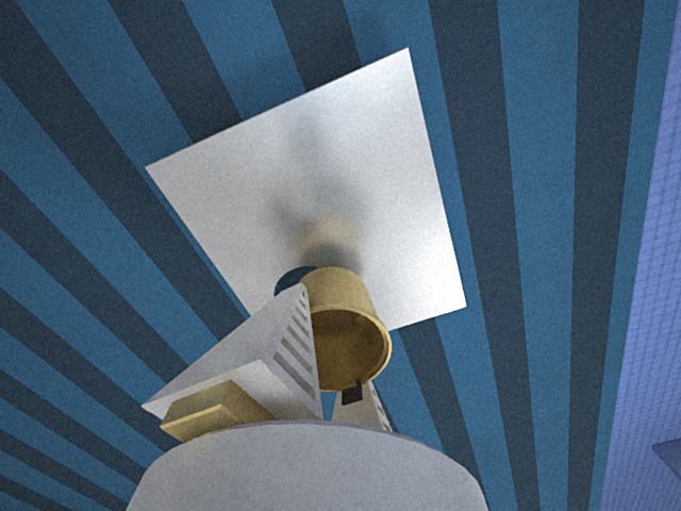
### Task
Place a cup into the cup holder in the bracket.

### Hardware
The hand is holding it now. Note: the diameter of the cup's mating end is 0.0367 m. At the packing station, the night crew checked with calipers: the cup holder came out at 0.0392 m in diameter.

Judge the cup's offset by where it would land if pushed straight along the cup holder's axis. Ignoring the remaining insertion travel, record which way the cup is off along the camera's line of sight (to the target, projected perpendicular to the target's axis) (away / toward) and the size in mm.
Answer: Toward, 8.4 mm

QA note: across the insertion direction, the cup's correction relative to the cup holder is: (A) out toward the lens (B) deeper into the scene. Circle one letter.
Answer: B

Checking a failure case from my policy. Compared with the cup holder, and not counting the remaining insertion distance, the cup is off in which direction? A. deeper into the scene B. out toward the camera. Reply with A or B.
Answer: B

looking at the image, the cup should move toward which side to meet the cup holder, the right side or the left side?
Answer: the left side

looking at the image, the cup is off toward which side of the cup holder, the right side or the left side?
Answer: the right side
